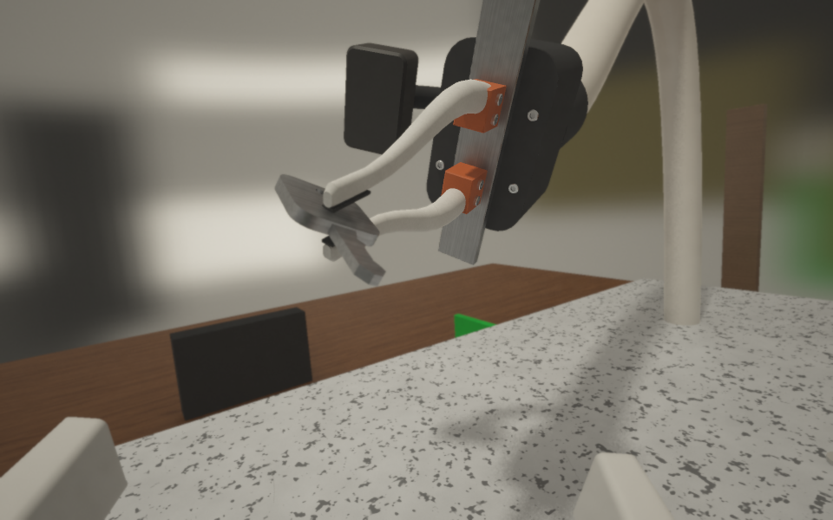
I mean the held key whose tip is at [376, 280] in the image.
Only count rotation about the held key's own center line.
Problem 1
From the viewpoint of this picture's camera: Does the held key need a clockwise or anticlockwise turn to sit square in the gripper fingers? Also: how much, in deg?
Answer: Anticlockwise, 26°
